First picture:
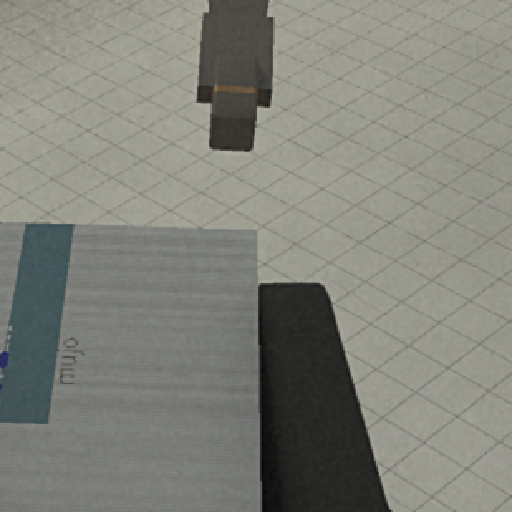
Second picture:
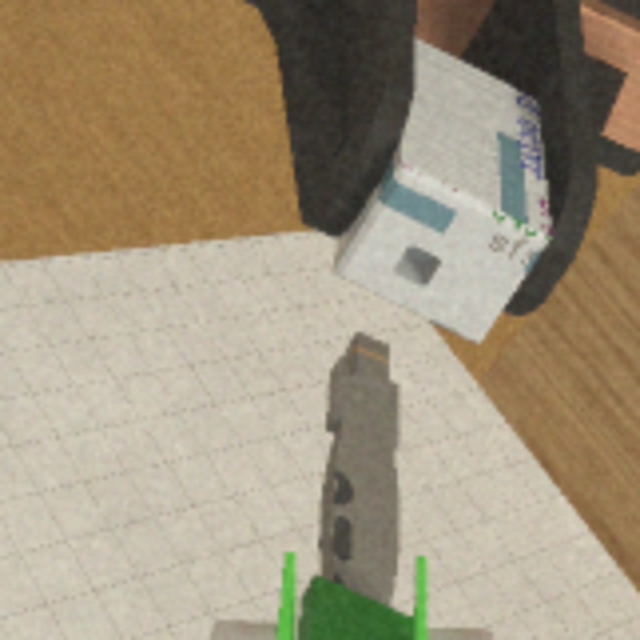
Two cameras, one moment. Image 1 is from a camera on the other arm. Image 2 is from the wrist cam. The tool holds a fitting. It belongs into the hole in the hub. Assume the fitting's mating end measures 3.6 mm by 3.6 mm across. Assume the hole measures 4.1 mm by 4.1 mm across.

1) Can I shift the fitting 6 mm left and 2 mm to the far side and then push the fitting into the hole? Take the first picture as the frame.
Not yet. Swing the fitting's rear end 6° to the far side, pivoting on its tip. Then make that move, and push it straight in.
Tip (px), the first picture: (232, 134)
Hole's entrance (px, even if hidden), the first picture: (145, 329)
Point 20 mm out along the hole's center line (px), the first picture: (157, 163)
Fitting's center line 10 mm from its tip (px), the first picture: (236, 56)
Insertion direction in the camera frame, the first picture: [-0.06, 0.73, -0.68]
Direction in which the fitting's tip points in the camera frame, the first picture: [-0.08, 0.80, -0.59]
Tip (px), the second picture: (365, 352)
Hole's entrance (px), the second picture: (417, 266)
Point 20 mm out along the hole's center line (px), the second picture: (413, 379)
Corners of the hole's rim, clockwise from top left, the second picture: (409, 243), (443, 260), (425, 288), (391, 272)
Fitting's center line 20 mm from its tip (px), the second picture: (361, 473)
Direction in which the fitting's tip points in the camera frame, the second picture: [0.05, -0.28, 0.96]
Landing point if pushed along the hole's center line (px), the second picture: (375, 230)
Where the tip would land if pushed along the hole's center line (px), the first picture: (230, 314)

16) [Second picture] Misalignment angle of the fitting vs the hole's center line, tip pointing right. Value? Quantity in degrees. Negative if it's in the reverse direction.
-1

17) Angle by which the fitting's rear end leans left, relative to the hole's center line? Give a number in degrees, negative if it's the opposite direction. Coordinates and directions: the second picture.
-1

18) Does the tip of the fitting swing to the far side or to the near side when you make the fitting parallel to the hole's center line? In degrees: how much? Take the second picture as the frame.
6° to the near side

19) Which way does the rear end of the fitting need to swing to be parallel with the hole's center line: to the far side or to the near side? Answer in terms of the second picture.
Far side
